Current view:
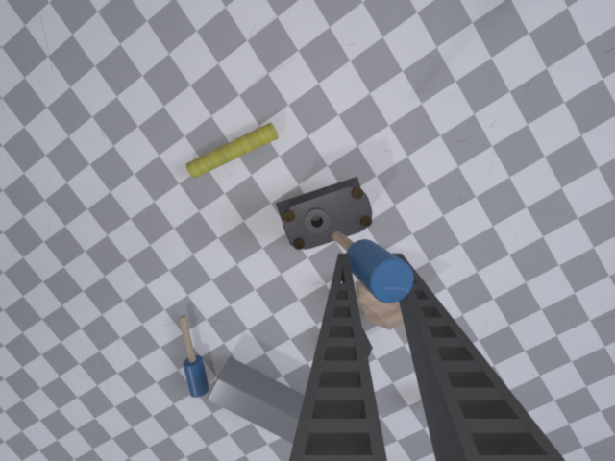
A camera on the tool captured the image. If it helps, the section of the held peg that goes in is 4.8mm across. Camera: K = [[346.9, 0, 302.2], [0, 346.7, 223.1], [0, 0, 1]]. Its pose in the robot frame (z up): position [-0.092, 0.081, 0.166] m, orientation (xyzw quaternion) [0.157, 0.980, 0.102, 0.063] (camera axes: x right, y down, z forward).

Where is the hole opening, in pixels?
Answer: (317, 221)
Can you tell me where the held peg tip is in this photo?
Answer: (337, 236)
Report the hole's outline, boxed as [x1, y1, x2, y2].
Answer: [311, 215, 322, 227]
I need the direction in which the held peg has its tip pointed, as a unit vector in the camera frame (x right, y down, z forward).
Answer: [-0.17, -0.19, 0.97]
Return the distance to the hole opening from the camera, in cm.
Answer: 19.8 cm
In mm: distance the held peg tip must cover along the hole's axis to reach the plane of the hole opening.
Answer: Can't tell exactly when looking along the axis: about 26 to 47 mm. A look from the side would settle it.
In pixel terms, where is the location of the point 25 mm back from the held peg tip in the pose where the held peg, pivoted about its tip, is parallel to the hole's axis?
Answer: (344, 250)
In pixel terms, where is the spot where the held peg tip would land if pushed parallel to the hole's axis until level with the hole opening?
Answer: (330, 222)
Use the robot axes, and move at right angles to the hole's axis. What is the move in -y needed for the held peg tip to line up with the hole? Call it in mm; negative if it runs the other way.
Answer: +3.1
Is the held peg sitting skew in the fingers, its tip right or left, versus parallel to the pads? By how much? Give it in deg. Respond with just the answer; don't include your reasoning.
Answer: 9.8° left
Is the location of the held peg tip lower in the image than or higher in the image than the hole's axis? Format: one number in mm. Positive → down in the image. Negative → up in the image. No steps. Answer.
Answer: +0.6
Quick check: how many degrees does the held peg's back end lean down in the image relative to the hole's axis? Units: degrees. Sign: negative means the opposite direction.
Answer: +0.2
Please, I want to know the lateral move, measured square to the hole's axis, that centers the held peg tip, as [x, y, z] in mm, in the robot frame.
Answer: [7.1, -3.1, 0.8]
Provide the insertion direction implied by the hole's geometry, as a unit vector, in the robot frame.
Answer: [0.11, 0.00, -0.99]
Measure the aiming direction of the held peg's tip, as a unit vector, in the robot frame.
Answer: [0.26, -0.05, -0.97]
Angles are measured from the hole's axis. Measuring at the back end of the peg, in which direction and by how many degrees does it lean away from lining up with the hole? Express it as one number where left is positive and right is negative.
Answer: -9.1°
